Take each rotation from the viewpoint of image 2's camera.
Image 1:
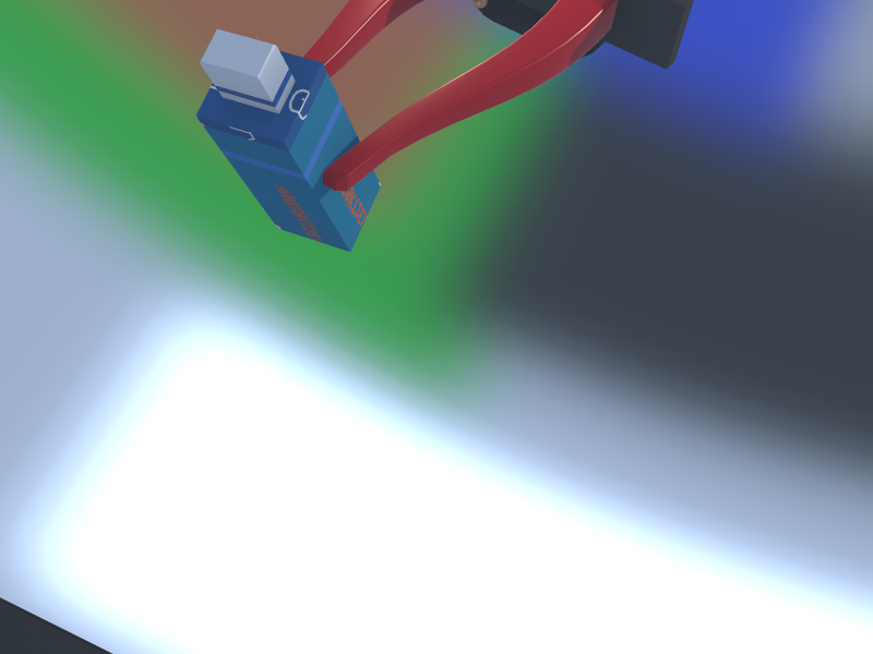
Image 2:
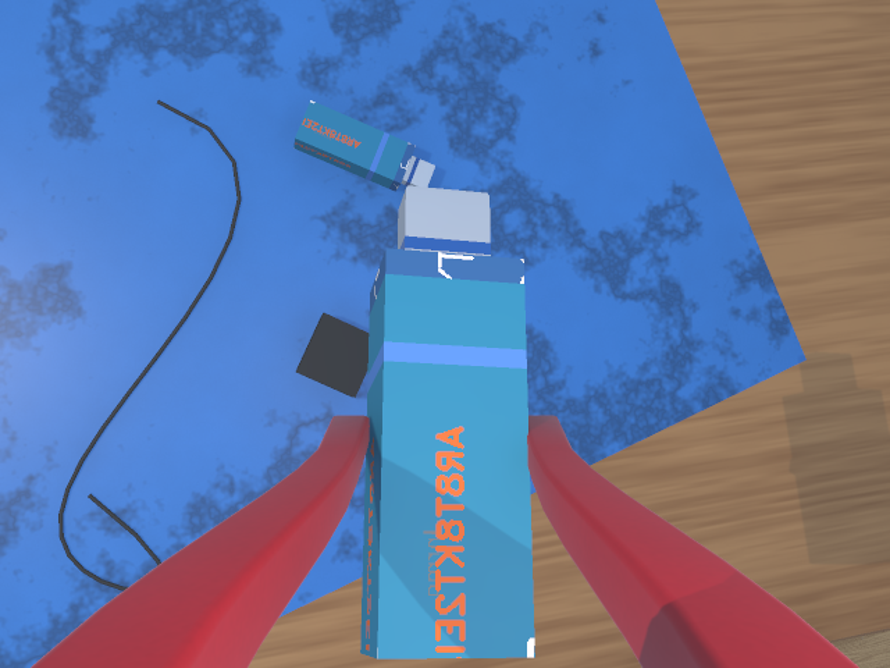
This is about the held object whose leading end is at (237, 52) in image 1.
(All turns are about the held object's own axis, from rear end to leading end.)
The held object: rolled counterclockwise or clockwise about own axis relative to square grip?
clockwise
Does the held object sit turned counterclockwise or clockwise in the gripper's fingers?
clockwise
